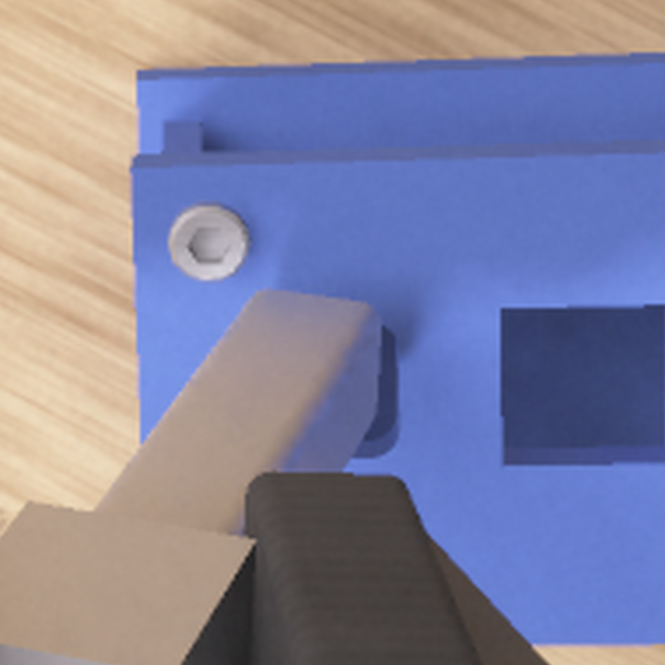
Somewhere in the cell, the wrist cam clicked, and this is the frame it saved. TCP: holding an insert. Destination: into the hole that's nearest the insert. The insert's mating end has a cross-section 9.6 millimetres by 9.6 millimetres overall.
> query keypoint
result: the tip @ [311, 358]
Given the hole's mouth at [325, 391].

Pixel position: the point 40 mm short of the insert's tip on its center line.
[151, 603]
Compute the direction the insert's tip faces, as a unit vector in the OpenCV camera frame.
[0.37, -0.29, 0.88]
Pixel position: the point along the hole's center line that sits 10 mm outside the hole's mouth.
[331, 441]
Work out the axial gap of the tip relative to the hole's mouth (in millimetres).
8.2 mm
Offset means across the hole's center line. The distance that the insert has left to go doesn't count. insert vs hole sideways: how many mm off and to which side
0.7 mm, left
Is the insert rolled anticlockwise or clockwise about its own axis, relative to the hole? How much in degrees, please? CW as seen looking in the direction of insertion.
clockwise, 4 deg
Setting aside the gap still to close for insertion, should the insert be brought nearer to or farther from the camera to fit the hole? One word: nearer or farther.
farther
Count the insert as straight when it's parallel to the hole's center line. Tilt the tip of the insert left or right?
Left
